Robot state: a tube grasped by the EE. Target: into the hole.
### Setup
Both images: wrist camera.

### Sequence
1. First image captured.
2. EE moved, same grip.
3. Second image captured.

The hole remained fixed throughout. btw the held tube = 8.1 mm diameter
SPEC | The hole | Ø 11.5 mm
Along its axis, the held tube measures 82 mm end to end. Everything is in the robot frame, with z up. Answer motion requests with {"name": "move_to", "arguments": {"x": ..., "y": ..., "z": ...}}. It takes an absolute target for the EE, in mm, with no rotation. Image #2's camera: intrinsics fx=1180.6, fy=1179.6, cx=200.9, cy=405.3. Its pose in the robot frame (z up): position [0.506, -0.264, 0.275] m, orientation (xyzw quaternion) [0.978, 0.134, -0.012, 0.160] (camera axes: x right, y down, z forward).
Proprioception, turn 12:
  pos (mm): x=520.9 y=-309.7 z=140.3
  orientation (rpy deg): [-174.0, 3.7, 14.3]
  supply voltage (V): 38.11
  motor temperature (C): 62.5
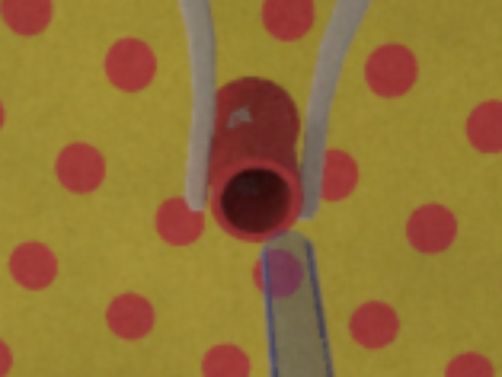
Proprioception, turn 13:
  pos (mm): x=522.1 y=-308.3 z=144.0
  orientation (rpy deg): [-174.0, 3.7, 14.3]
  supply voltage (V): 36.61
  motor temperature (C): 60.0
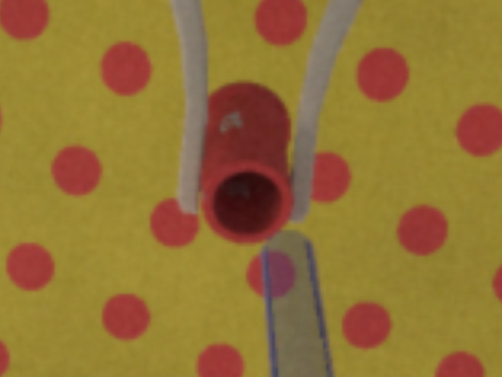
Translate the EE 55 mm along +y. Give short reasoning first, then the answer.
Now at x=522.1 y=-308.3 z=144.0
Move by x=0.0 y=55.0 z=0.0
x: 522.1 + 0.0 = 522.1
y: -308.3 + 55.0 = -253.3
z: 144.0 + 0.0 = 144.0
=> {"name": "move_to", "arguments": {"x": 522.1, "y": -253.3, "z": 144.0}}

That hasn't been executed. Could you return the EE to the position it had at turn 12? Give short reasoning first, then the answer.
Now at x=522.1 y=-308.3 z=144.0
Move by x=-1.2 y=-1.4 z=-3.7
x: 522.1 - 1.2 = 520.9
y: -308.3 - 1.4 = -309.7
z: 144.0 - 3.7 = 140.3
=> {"name": "move_to", "arguments": {"x": 520.9, "y": -309.7, "z": 140.3}}
